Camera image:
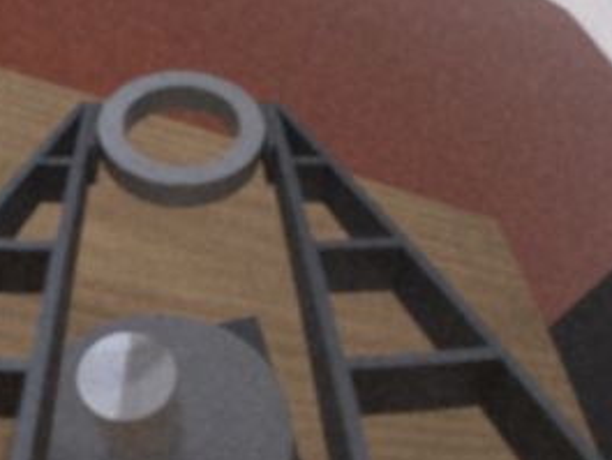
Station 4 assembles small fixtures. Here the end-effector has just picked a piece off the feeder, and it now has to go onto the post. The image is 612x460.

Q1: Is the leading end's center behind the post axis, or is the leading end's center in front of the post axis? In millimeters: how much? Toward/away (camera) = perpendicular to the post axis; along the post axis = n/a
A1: 38 mm behind

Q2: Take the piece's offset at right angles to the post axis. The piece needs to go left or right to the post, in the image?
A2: Left

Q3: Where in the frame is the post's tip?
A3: x=126, y=375

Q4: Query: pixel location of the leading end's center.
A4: x=180, y=148

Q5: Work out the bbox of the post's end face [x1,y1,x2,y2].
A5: [77, 332, 176, 420]

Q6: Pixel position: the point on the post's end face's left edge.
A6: x=77, y=382

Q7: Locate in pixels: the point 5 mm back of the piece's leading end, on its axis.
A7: x=181, y=131

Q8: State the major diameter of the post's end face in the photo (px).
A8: 99

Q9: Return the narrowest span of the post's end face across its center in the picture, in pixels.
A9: 86

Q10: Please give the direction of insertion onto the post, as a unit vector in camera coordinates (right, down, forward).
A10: [0.08, 0.71, 0.70]

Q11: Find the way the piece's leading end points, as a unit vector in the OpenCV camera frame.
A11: [-0.01, 0.73, 0.68]

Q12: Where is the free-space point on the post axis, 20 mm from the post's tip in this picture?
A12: x=113, y=332

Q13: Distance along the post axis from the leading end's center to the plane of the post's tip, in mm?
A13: 31 mm

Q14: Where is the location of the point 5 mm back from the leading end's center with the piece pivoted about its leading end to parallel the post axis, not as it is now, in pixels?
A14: x=179, y=132

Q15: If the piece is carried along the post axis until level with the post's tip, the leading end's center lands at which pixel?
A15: x=189, y=231

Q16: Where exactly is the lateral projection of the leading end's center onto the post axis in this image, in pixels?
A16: x=105, y=304
